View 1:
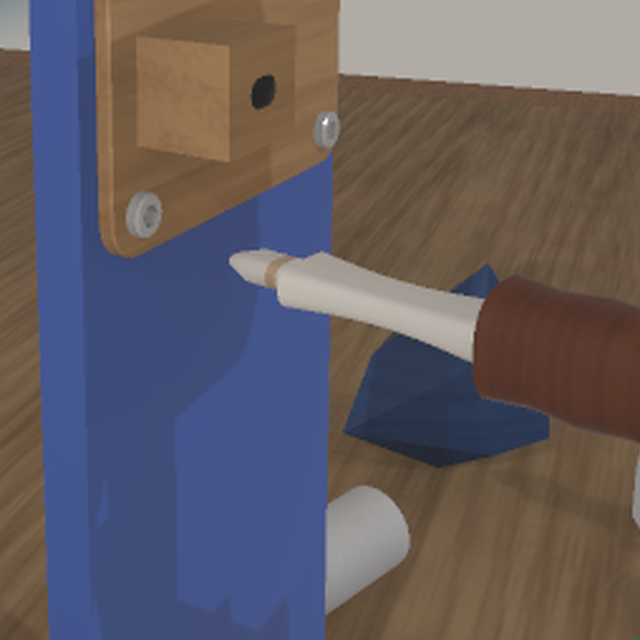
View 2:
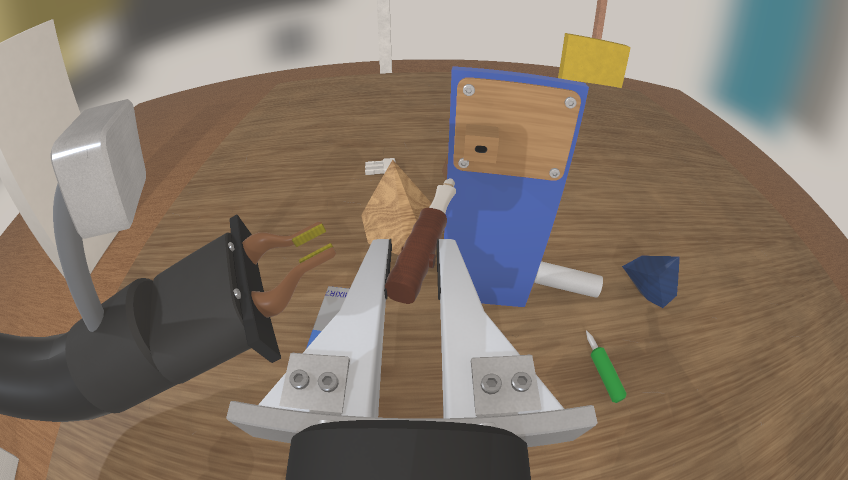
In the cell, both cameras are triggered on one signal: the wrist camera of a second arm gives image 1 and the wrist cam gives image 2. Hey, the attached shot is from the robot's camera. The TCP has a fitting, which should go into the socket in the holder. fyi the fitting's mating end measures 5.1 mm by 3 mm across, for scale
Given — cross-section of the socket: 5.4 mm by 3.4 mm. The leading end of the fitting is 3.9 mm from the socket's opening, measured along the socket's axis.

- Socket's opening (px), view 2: [481, 149]
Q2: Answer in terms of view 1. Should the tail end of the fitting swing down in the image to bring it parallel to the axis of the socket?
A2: No
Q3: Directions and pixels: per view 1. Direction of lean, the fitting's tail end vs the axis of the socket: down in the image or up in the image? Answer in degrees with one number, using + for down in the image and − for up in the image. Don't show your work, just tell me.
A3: 1.8
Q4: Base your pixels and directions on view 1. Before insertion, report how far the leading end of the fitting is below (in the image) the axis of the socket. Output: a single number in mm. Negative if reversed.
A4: 19.3
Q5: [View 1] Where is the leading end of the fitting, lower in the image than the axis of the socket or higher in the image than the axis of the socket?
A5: Lower
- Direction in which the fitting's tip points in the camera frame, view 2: [0.29, -0.64, 0.71]
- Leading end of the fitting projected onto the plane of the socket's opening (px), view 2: [451, 175]
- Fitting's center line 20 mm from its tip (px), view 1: [391, 303]
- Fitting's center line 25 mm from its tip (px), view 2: [437, 209]
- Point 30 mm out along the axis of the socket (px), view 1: [516, 125]
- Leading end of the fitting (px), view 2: [451, 179]
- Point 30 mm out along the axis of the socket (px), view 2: [480, 184]
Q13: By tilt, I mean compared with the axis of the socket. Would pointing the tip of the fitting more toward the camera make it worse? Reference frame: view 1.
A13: No
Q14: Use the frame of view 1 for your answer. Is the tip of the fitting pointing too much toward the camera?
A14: No
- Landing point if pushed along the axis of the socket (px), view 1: [205, 252]
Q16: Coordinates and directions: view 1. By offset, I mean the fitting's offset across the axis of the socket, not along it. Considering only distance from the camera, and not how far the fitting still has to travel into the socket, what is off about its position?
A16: It is too close to the camera
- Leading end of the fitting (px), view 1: [235, 259]
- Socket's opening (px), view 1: [263, 92]
